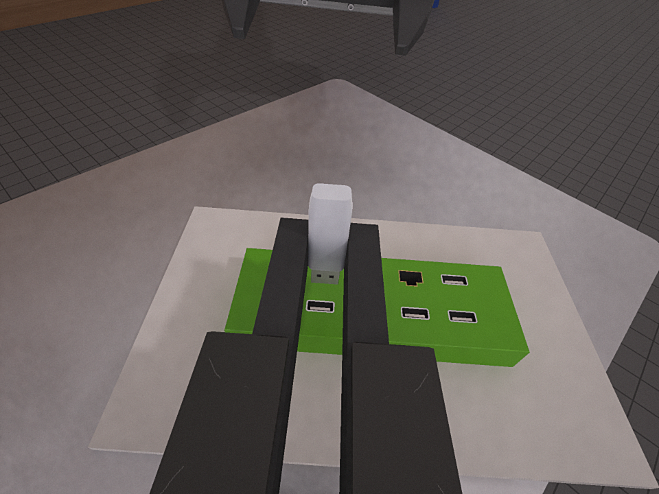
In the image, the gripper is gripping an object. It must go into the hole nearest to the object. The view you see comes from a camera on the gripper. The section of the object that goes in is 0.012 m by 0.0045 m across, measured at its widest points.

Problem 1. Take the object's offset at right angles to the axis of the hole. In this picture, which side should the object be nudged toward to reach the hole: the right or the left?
It should be nudged toward the left.
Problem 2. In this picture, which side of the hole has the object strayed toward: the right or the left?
It has strayed toward the right.
